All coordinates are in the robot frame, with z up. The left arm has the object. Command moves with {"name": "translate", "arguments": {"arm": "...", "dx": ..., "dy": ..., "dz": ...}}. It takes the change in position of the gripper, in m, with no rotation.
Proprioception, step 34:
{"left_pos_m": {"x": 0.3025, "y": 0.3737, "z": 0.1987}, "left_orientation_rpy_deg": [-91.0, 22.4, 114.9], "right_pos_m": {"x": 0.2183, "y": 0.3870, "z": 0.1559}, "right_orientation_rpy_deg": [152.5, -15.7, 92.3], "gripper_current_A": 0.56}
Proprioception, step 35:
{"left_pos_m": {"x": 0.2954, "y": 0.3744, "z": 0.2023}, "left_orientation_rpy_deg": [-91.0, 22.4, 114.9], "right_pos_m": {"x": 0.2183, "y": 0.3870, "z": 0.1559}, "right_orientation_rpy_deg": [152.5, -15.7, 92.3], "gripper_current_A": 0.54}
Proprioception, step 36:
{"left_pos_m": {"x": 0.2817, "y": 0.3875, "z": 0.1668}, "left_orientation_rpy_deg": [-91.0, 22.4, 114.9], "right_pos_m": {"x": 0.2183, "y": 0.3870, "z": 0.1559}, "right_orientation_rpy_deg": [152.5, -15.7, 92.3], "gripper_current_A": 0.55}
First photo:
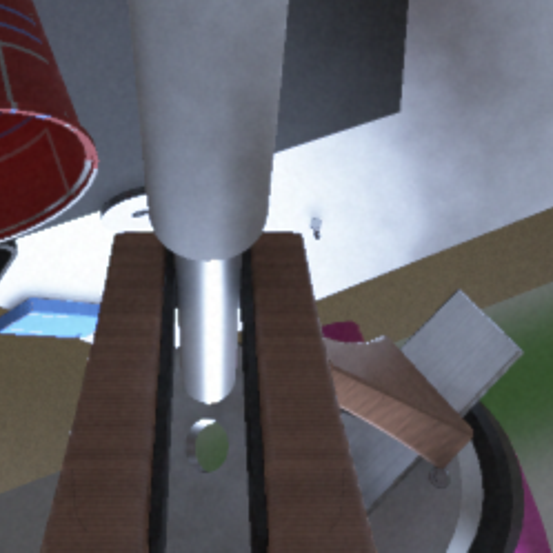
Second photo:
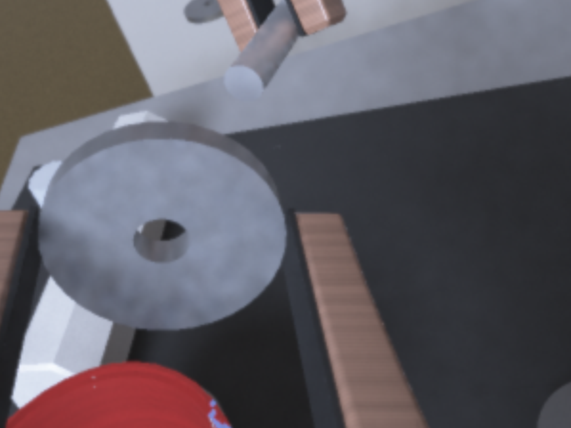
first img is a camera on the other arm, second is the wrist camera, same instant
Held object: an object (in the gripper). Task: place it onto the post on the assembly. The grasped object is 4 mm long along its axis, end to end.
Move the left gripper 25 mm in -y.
{"name": "translate", "arguments": {"arm": "left", "dx": 0.0000, "dy": -0.0250, "dz": 0.0000}}
